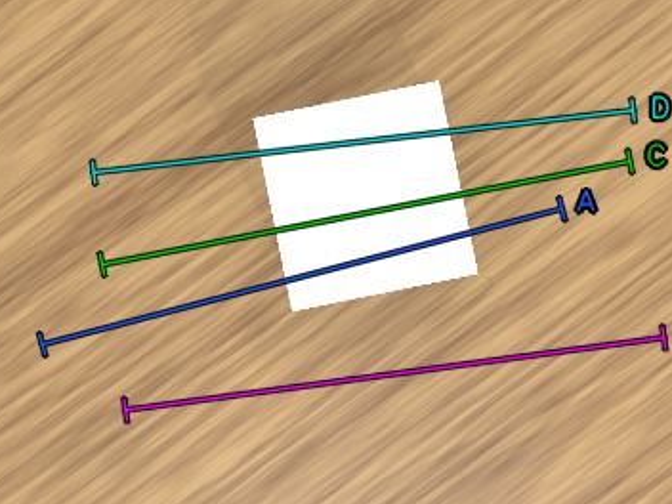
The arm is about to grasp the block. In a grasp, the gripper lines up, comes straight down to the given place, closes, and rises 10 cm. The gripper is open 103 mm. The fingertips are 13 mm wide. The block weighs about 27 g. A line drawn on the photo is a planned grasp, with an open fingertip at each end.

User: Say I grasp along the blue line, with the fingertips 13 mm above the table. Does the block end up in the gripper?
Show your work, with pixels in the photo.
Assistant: Open fingertips: (42, 344) and (561, 208)
Way in: clear.
The fingers overlap it by 13 mm from their tips.
Width at the pads: 35 mm
Once gripped, the pads press on it about 5° from head-on.
Weight: about 27 g
Center of mass: (363, 198), 13 mm horizontally from the middle of where it's gripped
The pads can hold that.
Answer: Yes.
